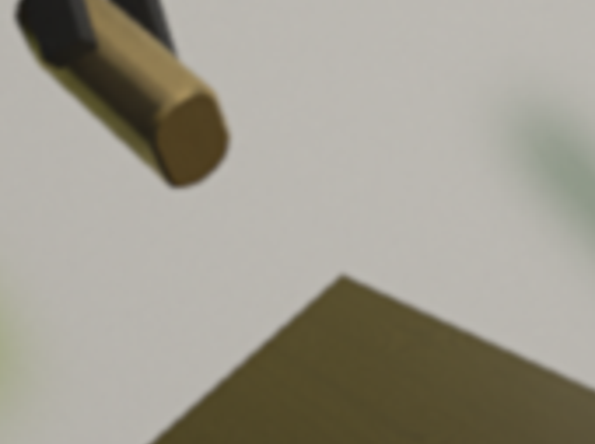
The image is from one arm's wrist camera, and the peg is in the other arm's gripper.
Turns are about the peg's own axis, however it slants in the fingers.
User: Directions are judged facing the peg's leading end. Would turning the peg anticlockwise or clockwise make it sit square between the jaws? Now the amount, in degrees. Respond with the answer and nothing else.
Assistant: 25° anticlockwise
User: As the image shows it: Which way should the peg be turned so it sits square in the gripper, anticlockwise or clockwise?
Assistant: anticlockwise
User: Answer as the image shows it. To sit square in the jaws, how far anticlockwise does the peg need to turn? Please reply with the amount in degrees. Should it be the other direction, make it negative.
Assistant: 25
